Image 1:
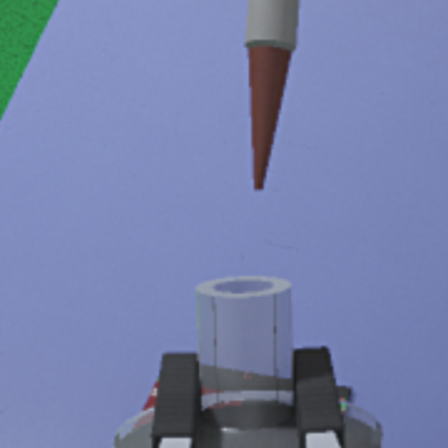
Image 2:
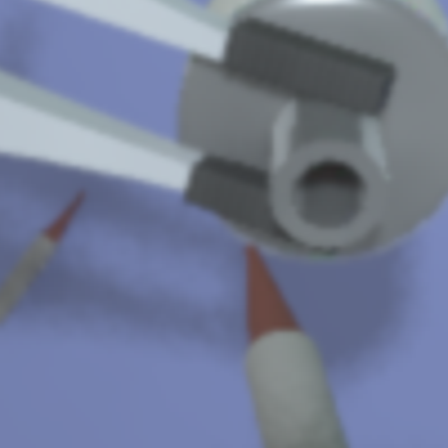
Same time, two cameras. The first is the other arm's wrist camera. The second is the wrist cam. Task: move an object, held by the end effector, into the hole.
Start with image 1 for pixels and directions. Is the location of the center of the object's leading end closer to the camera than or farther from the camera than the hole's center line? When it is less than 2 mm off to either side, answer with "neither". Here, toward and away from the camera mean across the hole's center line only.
closer
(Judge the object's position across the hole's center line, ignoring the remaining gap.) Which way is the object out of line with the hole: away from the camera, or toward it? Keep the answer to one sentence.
It is out of line toward the camera.
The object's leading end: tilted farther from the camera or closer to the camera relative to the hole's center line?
closer
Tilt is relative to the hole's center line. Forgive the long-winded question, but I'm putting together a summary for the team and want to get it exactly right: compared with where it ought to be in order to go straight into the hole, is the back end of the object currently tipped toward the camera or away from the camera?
Away
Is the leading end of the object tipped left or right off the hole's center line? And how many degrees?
left, 7°
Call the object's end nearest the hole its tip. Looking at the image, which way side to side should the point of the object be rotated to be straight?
Right
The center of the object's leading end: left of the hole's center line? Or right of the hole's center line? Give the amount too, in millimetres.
right, 3.2 mm
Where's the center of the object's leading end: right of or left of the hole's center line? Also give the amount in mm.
right, 3.2 mm
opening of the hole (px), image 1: (243, 286)
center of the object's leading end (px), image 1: (258, 190)
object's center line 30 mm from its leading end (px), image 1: (272, 26)
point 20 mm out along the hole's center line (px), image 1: (239, 182)
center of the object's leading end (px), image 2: (250, 247)
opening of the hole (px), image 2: (329, 194)
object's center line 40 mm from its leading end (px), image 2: (301, 430)
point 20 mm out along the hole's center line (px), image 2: (332, 247)
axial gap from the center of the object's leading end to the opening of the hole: 19.7 mm
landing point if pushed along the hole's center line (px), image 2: (254, 196)
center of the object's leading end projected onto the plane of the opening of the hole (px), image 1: (262, 298)
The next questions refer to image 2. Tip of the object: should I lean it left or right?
Right.
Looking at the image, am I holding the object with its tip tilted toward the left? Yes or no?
Yes
